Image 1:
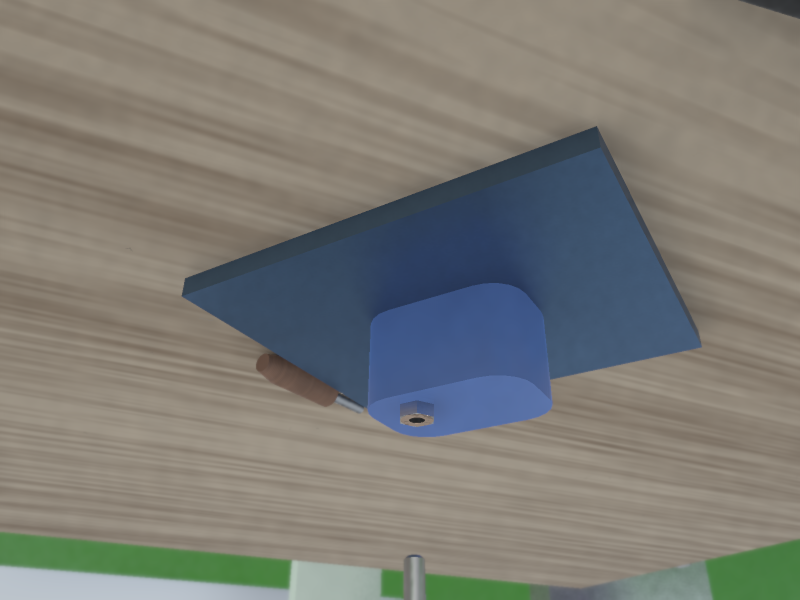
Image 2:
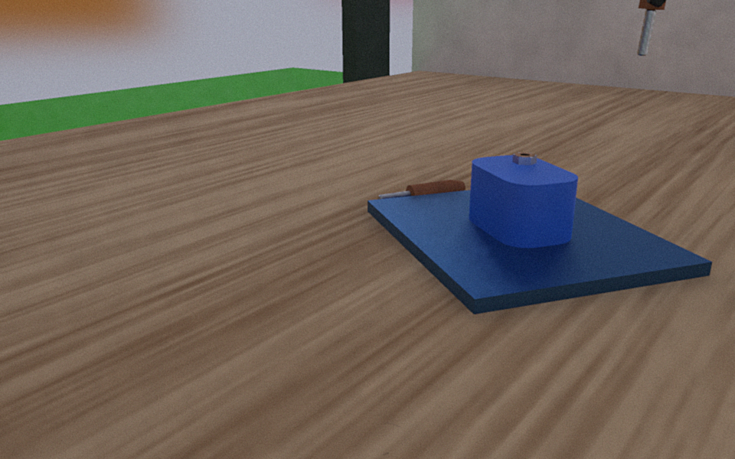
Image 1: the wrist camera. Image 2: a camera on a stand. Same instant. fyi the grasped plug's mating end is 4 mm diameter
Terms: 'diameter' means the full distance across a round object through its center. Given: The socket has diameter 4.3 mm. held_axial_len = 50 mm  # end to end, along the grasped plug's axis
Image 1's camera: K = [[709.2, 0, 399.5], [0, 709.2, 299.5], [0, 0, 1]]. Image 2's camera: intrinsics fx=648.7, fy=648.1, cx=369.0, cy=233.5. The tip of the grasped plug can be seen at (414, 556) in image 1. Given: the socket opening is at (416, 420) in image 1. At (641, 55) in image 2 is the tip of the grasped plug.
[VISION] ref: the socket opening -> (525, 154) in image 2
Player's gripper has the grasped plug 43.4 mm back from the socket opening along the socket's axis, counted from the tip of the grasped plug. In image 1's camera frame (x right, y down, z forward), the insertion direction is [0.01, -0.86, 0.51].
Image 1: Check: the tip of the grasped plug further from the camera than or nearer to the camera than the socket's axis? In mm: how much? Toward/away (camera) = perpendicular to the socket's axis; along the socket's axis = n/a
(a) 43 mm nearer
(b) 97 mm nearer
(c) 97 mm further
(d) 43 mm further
a

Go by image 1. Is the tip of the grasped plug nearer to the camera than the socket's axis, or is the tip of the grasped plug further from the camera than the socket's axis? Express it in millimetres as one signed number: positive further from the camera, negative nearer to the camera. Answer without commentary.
-43
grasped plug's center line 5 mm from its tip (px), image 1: (414, 584)
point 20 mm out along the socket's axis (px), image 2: (528, 109)
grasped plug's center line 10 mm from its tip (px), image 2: (646, 30)
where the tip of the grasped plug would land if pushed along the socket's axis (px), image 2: (627, 158)
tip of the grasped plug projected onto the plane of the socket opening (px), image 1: (414, 347)
